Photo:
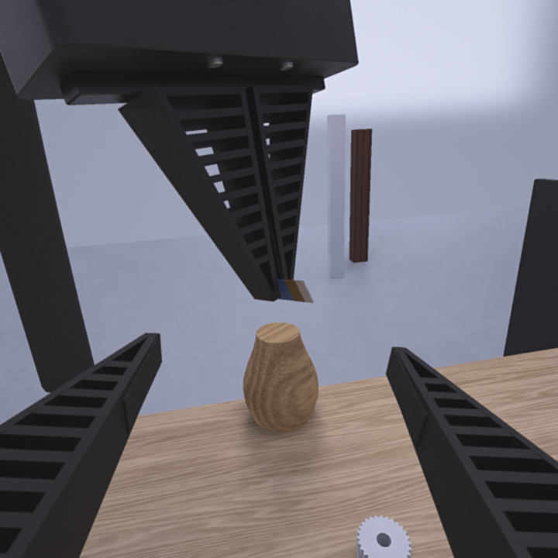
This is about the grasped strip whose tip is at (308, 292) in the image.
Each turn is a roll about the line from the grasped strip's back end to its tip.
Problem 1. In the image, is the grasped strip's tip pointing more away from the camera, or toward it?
toward
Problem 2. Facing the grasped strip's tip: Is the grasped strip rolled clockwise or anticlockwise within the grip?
anticlockwise
